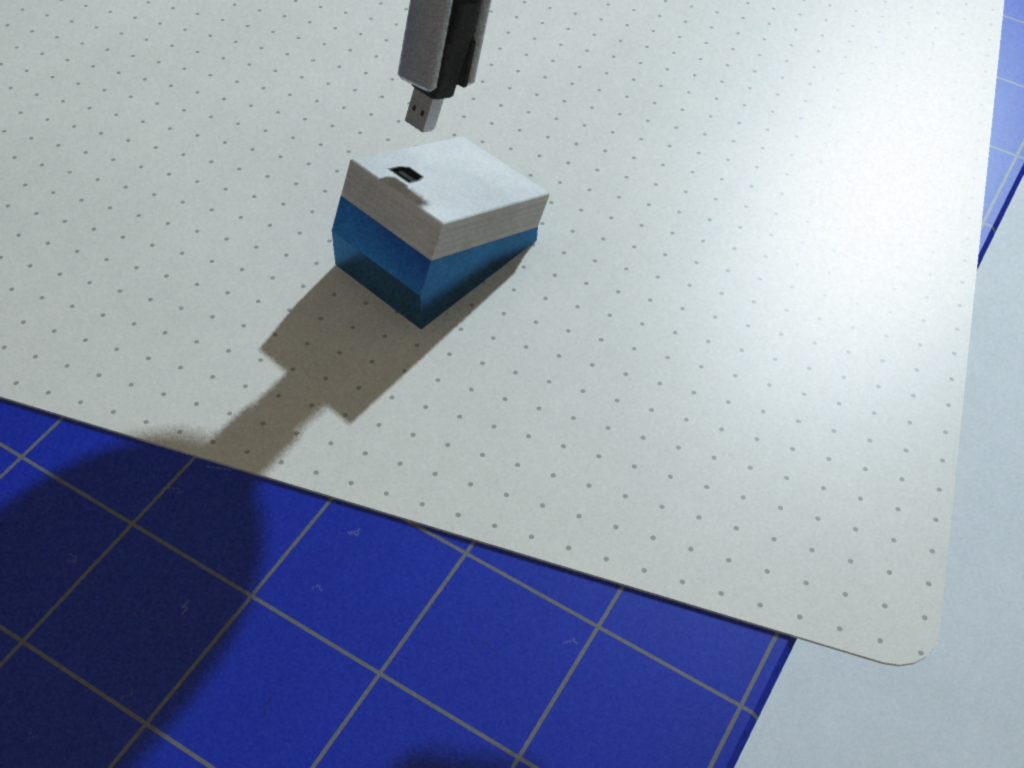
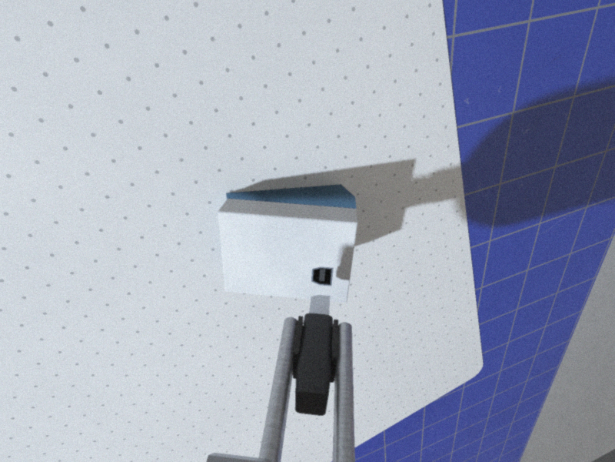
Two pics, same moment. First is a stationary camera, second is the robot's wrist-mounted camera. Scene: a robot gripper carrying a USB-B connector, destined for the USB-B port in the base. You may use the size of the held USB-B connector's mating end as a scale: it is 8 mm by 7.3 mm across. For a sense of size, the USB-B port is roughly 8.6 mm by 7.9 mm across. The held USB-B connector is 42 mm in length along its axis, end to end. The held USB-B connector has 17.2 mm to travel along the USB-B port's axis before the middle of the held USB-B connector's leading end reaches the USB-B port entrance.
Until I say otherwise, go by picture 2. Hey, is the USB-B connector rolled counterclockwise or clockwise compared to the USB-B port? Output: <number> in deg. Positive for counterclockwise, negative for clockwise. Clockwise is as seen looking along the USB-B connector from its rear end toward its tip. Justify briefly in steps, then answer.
Across its tip, its midline runs from (310, 301) to (329, 303)
Matched to the USB-B port, that would run from (310, 301) to (329, 303)
So it's rolled about 0°
Answer: 0
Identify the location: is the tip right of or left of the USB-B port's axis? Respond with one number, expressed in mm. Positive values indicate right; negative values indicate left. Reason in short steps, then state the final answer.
Tip at (320, 302), USB-B port at (322, 276)
Gap along the axis ≈ 17.2 mm
Pushed straight in, it lands at (322, 276)
Its miss has a component of 0.1 px right
Scale that way ≈ 2.29 px/mm
Offset = 0.1 / 2.29 = 0.0 mm
Answer: 0.0
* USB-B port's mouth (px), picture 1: (407, 173)
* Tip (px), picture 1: (421, 125)
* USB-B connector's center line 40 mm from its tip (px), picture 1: (457, 4)
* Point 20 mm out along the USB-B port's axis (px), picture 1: (423, 117)
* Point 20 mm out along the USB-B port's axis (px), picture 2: (319, 307)
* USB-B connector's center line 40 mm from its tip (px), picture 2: (311, 395)
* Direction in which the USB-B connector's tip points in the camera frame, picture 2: [0.09, -0.47, 0.88]
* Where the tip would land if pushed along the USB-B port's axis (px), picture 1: (407, 173)
